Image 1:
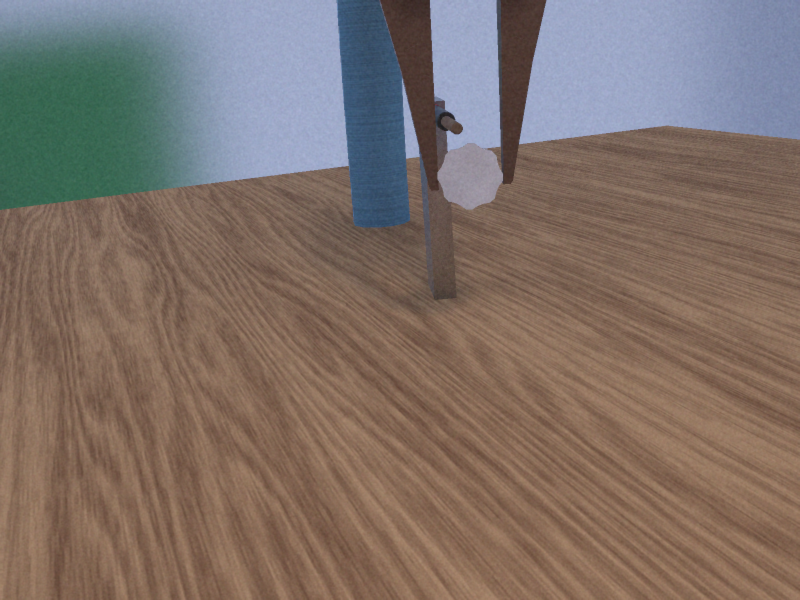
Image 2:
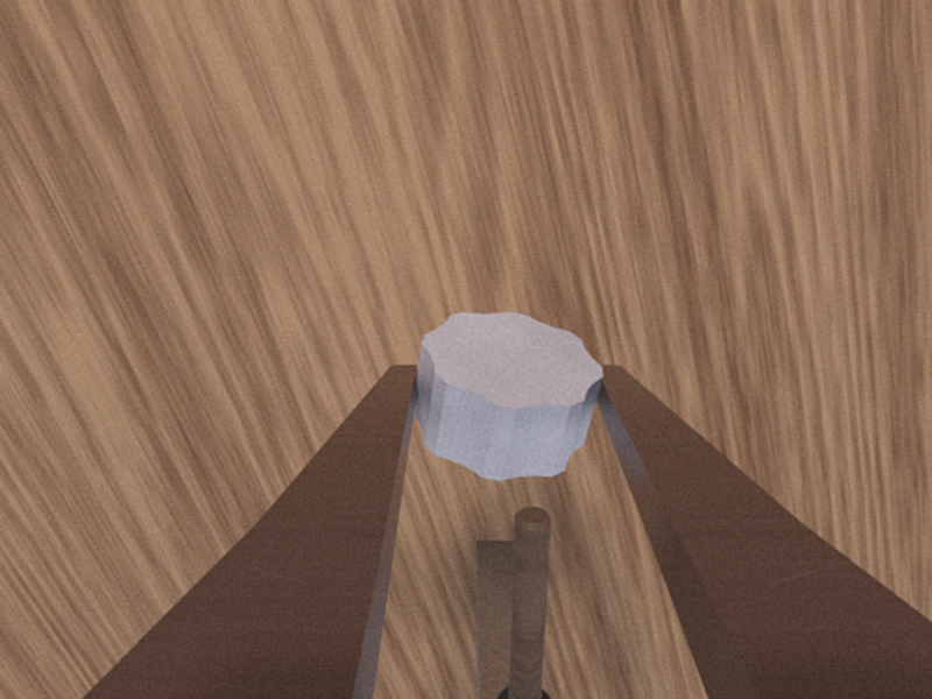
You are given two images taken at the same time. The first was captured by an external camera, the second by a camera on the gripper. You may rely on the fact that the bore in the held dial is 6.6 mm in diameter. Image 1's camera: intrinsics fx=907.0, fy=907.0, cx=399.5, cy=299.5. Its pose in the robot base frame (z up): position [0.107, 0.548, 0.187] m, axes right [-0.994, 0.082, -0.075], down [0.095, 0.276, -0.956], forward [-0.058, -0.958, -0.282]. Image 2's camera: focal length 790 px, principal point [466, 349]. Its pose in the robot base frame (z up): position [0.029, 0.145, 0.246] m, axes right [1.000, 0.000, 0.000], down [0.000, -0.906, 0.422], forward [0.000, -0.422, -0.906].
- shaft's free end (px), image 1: [457, 128]
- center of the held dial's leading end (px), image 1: [470, 175]
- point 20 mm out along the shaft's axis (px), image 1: [462, 132]
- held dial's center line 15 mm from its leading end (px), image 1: [470, 176]
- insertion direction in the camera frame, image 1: [-0.08, -0.28, 0.96]
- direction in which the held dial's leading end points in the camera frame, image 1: [0.07, -0.18, 0.98]
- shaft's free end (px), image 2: [532, 514]
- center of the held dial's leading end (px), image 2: [498, 424]
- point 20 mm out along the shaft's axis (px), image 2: [537, 412]
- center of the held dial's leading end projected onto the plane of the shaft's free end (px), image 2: [497, 438]
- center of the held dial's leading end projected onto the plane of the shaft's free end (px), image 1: [469, 174]
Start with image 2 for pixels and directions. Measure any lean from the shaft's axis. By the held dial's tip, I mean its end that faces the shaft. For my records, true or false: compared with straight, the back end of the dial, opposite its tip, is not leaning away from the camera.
True
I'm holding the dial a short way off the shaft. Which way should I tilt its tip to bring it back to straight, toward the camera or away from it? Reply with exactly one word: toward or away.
toward
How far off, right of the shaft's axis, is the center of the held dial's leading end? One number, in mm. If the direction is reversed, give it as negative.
-6.8
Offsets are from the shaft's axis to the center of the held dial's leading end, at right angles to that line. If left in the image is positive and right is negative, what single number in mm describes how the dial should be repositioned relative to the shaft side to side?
-6.8 mm
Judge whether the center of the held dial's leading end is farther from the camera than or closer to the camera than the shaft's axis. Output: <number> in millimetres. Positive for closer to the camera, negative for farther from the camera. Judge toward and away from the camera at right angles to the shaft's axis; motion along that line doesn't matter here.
-24.3
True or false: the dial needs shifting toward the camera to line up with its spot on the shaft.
True
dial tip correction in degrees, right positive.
9
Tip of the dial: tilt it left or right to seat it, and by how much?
Right by 9°
